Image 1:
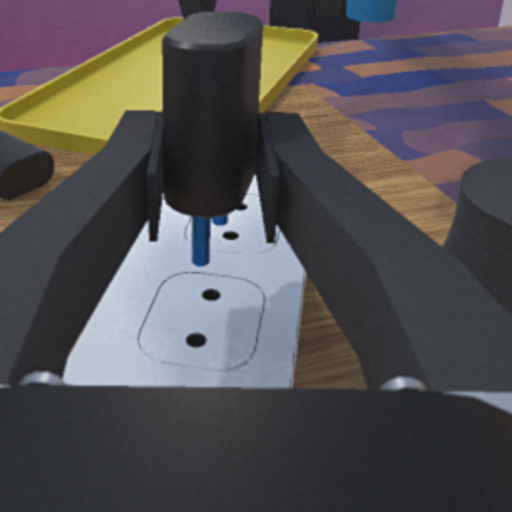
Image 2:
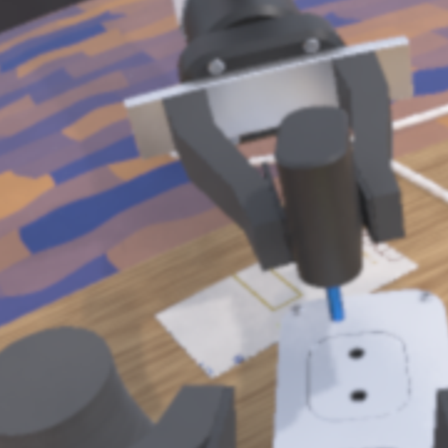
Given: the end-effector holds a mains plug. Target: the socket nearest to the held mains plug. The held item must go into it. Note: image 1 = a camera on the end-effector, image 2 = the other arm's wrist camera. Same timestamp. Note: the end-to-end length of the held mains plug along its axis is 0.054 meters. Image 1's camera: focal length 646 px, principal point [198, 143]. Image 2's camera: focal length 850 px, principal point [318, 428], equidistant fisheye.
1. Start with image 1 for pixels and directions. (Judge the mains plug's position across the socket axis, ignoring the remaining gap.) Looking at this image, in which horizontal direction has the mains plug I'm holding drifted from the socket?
To the right.

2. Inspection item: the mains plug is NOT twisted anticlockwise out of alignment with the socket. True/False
True

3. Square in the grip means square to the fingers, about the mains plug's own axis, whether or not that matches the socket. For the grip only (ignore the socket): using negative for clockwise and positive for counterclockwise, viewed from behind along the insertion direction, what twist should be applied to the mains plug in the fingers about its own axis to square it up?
14.9°

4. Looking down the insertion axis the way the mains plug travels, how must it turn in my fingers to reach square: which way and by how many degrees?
Counterclockwise, 14.9 degrees

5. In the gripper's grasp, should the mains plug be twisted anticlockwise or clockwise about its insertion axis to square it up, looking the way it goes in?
Anticlockwise

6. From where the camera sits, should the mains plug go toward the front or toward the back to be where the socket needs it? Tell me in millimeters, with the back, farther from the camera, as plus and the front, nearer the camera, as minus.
+4.5 mm

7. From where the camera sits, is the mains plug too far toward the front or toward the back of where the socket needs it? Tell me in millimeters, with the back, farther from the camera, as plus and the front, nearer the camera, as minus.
-4.5 mm

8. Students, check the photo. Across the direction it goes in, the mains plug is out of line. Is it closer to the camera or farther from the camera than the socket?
Closer
